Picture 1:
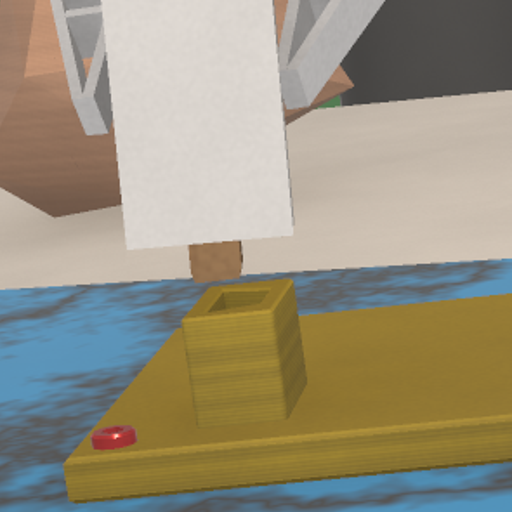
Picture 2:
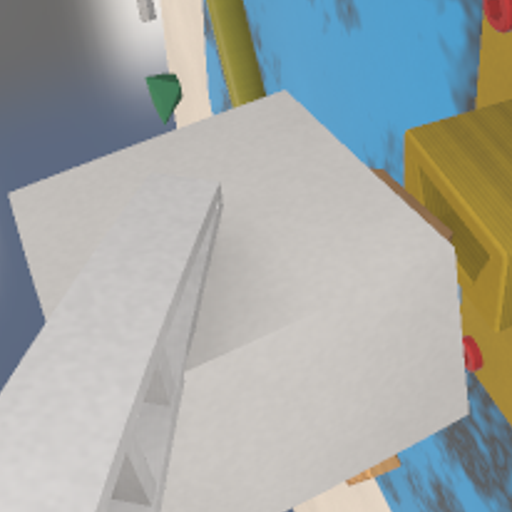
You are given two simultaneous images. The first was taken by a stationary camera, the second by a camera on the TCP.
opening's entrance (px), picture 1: (238, 297)
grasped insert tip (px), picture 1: (218, 276)
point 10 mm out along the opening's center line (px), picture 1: (227, 220)
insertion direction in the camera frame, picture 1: [0.13, 0.96, 0.26]
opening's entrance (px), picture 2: (447, 229)
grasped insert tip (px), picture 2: (418, 221)
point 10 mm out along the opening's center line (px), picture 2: (356, 261)
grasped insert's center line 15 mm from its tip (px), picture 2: (282, 282)
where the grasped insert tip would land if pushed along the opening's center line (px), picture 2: (445, 212)
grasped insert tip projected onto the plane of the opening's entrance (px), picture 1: (222, 300)
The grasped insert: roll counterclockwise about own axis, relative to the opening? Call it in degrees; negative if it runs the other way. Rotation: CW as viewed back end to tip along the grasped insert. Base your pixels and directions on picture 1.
8
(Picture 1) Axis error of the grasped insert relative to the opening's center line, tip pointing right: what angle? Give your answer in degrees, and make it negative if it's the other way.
-3
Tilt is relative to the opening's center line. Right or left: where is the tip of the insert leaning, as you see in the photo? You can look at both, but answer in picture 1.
left
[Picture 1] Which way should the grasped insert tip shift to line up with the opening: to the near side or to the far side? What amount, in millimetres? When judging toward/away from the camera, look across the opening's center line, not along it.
0 mm
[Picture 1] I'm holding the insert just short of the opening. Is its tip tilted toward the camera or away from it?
Toward the camera.
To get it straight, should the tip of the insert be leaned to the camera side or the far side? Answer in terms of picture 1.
Lean it 5° to the far side.
